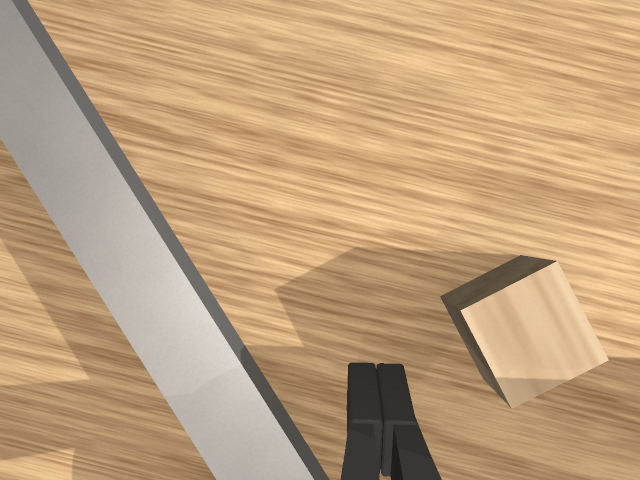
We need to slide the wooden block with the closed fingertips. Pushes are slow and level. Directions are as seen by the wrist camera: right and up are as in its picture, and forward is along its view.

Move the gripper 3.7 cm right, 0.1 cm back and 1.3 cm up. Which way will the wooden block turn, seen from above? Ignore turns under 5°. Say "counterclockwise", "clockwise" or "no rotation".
counterclockwise

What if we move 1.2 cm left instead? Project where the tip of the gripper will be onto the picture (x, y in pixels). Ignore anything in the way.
[332, 387]

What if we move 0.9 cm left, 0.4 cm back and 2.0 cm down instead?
[343, 460]

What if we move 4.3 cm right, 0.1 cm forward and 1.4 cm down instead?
[518, 432]
